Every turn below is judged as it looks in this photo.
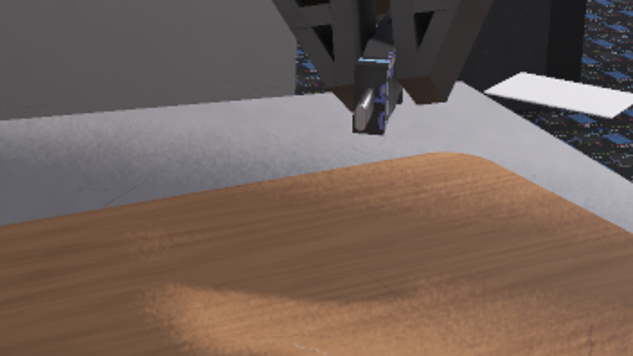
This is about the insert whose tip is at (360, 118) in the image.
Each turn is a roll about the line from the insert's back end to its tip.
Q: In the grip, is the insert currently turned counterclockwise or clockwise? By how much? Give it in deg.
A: clockwise, 11.9°
